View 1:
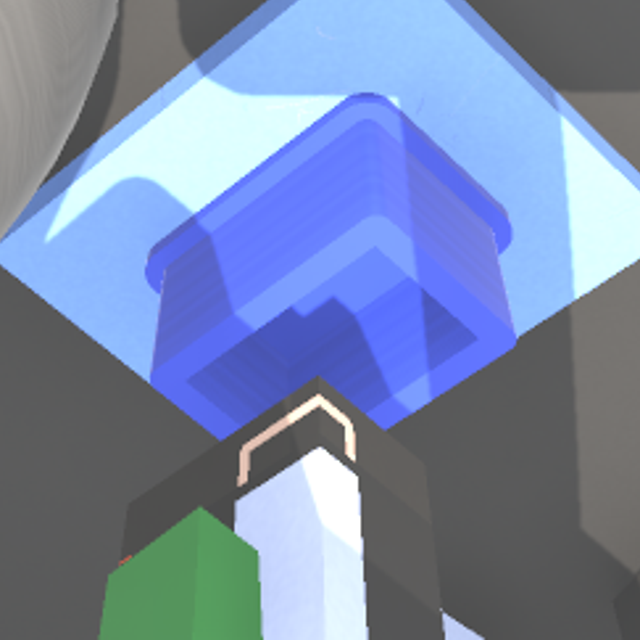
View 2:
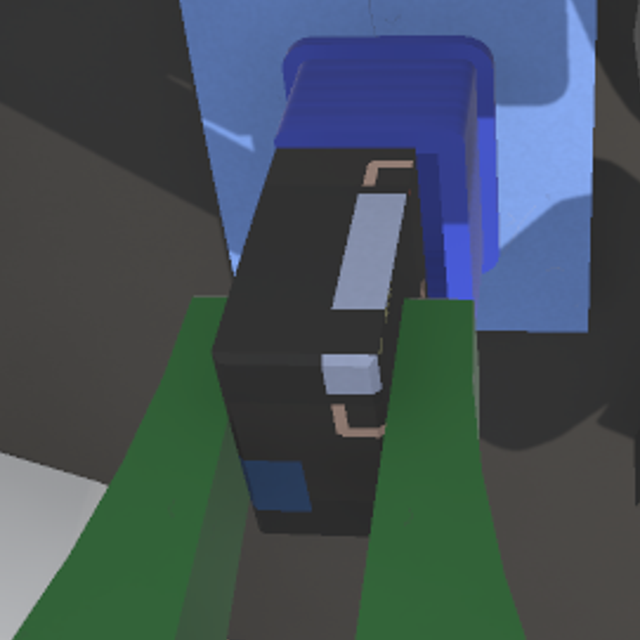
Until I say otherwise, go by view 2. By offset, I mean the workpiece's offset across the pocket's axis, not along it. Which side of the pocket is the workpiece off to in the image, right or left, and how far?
Left, 2.4 mm
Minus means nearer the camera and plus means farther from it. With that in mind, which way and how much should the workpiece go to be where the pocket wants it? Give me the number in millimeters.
+7.3 mm
